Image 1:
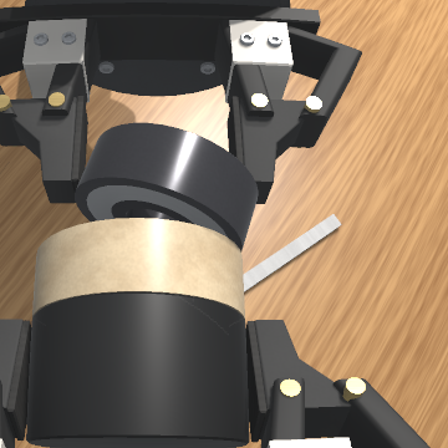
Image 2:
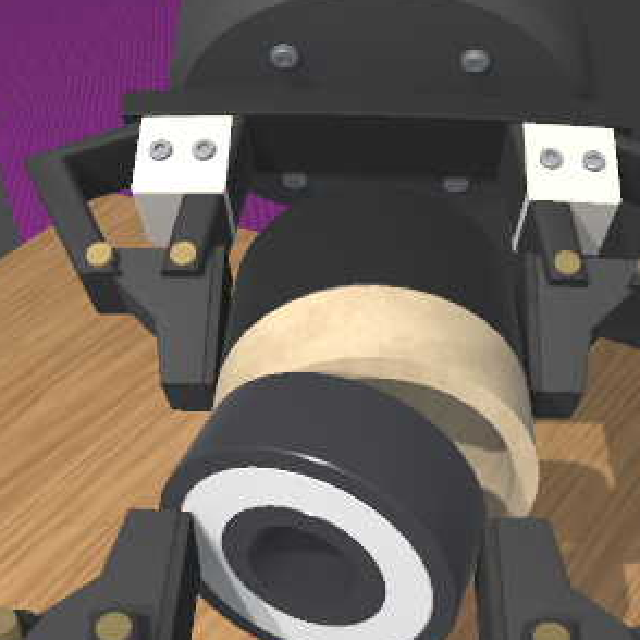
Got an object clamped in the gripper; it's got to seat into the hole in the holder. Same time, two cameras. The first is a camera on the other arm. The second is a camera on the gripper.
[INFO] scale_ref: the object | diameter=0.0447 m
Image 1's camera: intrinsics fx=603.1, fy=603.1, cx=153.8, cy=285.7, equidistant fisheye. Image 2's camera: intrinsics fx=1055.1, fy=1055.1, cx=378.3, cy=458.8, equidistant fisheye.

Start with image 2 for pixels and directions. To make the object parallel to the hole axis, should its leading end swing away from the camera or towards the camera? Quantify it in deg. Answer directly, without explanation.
towards, 1.2°
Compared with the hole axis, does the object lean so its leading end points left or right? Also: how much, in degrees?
right, 18.5°
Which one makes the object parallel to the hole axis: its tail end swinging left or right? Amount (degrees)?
right, 18.5°
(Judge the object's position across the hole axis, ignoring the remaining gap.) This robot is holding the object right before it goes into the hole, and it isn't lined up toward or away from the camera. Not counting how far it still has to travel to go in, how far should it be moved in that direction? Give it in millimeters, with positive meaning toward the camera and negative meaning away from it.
-6.4 mm
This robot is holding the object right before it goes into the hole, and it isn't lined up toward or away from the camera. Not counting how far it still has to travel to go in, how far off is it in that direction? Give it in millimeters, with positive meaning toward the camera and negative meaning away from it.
+6.4 mm
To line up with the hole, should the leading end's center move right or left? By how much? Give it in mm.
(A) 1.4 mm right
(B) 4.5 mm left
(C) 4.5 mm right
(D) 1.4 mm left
C
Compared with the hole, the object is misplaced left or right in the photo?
Left
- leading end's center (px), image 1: (156, 225)
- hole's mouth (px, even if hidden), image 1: (139, 262)
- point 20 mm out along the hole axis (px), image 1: (140, 193)
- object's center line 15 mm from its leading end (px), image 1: (175, 176)
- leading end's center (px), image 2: (341, 492)
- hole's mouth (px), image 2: (371, 485)
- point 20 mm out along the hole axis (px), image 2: (369, 586)
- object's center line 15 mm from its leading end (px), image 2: (304, 565)
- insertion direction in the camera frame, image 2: [0.00, -0.72, 0.70]
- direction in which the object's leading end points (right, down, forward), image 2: [0.32, -0.66, 0.68]
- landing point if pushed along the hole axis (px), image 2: (342, 456)
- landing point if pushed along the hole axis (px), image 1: (156, 252)
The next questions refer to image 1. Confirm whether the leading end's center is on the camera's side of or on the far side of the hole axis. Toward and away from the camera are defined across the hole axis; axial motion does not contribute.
camera's side
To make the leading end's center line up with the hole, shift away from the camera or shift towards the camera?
away
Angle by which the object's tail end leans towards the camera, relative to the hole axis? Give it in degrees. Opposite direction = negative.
1.4
